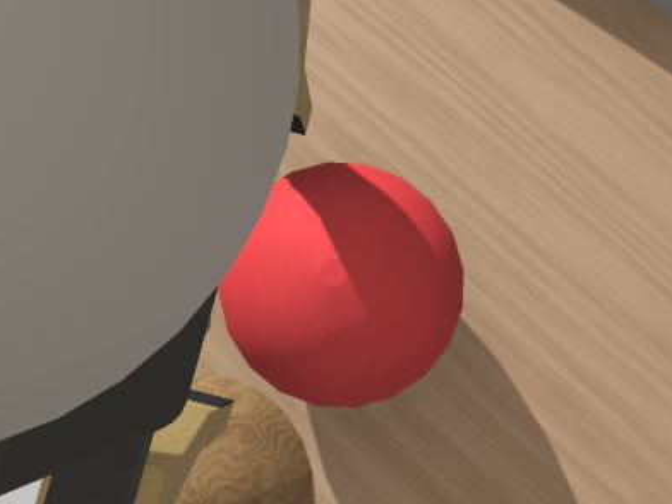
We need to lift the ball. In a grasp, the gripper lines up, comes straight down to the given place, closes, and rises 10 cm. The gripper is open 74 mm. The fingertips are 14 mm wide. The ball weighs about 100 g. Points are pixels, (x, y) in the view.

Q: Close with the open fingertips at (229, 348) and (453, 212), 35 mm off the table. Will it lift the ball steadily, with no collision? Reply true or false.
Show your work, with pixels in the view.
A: Way in: clear.
The fingers overlap it by 34 mm from their tips.
Width at the pads: 67 mm
Once gripped, the pads press on it head-on.
Weight: about 100 g
Center of mass: (342, 284), 1 mm horizontally from the middle of where it's gripped
The pads can hold that.
Answer: true
